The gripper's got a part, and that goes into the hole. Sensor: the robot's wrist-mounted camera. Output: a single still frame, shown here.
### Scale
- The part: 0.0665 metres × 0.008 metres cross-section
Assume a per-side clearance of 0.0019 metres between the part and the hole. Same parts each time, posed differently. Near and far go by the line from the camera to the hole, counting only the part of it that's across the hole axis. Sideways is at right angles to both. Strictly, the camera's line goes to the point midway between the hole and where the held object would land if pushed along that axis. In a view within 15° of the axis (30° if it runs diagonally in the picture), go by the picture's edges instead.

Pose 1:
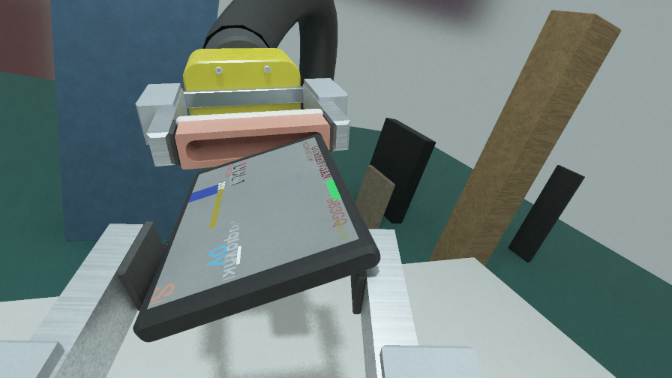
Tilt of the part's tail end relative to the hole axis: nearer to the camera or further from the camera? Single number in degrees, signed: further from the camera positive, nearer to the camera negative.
-5

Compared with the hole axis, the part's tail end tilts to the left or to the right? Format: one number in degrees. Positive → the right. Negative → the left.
-5

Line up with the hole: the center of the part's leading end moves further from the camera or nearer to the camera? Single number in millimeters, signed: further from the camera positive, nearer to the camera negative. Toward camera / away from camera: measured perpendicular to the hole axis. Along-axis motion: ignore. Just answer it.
-3.0

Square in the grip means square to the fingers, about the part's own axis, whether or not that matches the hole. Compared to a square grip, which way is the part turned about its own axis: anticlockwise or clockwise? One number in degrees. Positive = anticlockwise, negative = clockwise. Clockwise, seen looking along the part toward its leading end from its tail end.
+17
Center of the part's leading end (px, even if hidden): (260, 159)

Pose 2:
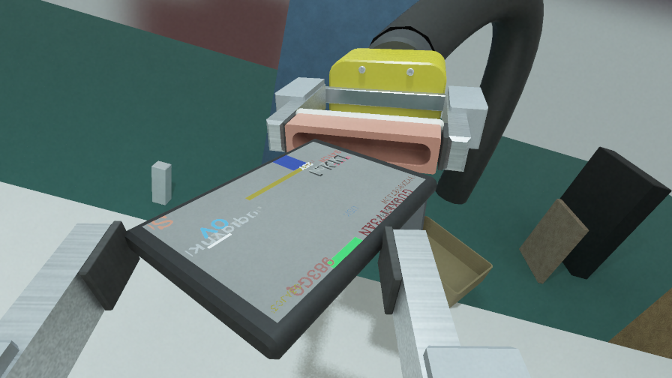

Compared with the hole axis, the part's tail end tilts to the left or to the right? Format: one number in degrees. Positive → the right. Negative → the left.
-20

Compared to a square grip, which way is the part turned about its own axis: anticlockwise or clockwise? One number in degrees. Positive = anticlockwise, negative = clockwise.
0
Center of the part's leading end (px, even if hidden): (369, 162)

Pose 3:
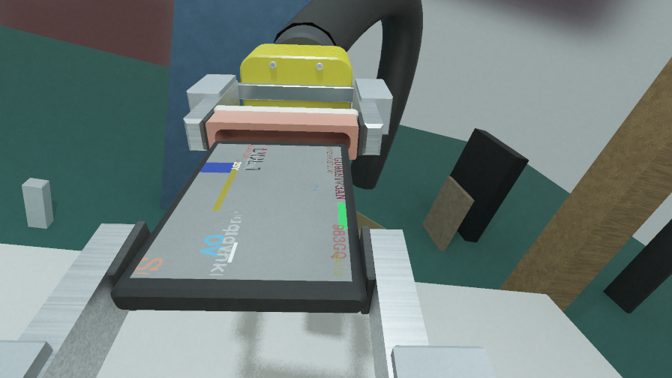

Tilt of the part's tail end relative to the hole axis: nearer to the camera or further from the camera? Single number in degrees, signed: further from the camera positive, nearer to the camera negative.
0

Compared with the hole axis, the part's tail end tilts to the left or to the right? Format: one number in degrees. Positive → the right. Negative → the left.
0

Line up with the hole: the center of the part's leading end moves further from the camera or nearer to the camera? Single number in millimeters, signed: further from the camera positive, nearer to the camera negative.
0.0

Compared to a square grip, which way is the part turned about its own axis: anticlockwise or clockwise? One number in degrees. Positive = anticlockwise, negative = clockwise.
0
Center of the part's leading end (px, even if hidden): (281, 148)

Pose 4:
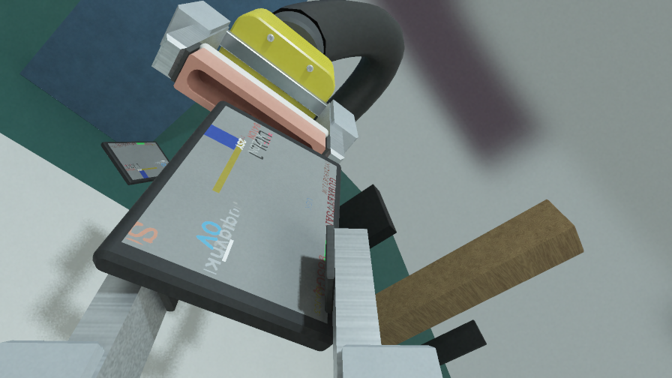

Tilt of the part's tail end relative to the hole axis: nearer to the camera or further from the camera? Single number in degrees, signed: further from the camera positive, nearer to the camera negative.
+5

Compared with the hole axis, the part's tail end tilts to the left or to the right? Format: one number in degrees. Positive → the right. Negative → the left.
-1

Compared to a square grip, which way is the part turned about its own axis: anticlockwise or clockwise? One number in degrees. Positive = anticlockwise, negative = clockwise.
-29
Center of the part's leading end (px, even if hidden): (281, 139)

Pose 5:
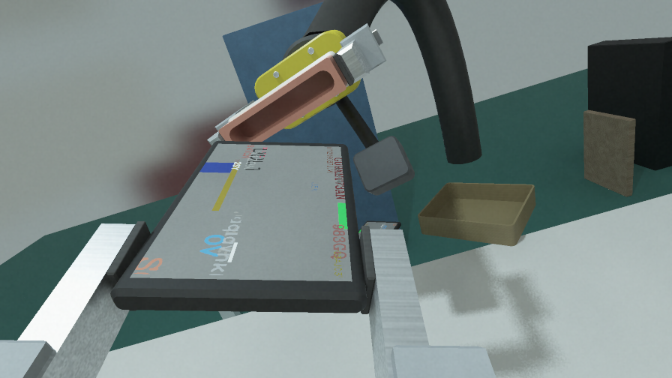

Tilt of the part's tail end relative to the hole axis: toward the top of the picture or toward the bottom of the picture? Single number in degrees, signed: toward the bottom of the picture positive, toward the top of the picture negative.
+5

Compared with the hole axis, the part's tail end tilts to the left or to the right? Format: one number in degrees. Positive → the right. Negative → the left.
+6

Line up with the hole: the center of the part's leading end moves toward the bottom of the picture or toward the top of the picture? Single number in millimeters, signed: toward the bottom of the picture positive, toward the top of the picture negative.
-11.6

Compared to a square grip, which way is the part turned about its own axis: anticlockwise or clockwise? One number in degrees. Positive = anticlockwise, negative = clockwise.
0
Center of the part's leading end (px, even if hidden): (281, 148)

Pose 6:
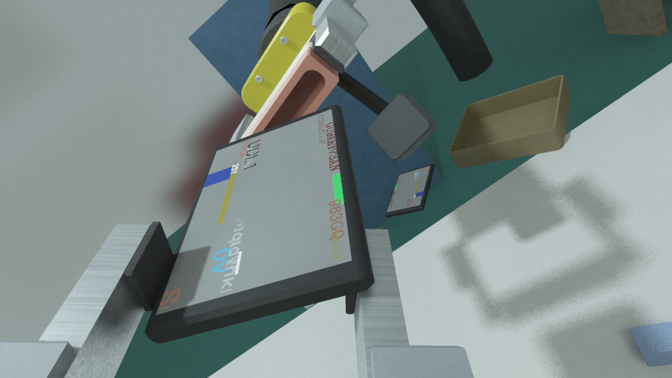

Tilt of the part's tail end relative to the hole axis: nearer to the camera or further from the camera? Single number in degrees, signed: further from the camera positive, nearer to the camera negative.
+4

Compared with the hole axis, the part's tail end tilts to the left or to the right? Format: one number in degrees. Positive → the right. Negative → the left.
+3

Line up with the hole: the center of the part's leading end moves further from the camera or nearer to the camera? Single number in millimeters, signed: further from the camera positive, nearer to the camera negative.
+3.3

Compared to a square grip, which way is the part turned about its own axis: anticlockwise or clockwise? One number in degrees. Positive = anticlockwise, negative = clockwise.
+22
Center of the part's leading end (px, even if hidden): (276, 132)

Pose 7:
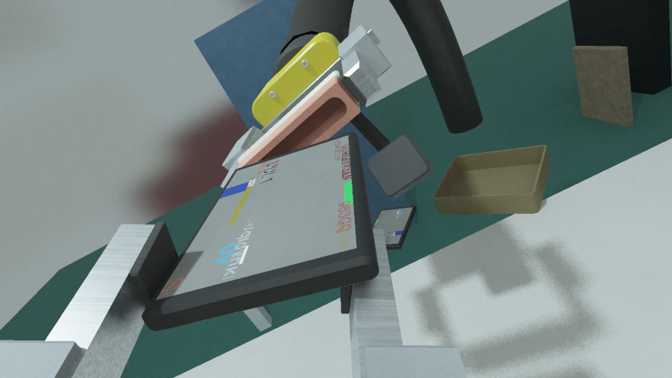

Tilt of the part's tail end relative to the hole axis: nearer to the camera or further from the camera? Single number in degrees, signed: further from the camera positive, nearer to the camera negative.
-2

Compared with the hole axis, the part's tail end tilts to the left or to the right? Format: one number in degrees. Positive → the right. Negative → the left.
-2

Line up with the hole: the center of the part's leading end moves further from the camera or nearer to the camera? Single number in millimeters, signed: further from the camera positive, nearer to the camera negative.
-1.4

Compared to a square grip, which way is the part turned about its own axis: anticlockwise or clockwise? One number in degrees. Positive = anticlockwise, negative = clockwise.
+21
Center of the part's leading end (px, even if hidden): (295, 157)
